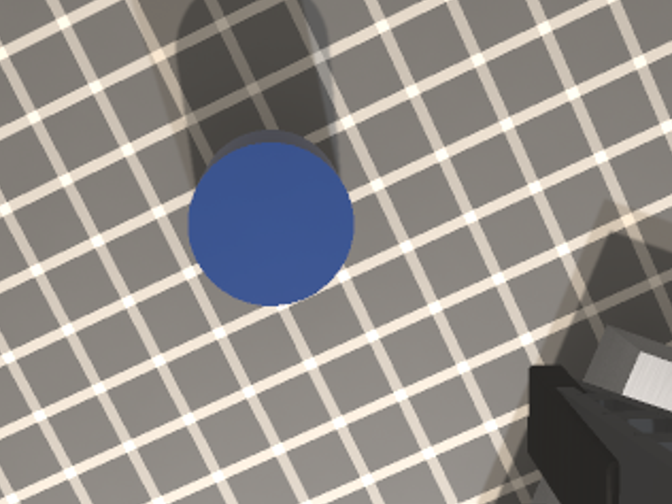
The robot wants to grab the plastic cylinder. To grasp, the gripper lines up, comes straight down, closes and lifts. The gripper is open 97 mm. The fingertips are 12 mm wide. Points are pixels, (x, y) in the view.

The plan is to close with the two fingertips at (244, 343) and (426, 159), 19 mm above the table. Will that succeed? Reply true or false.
false
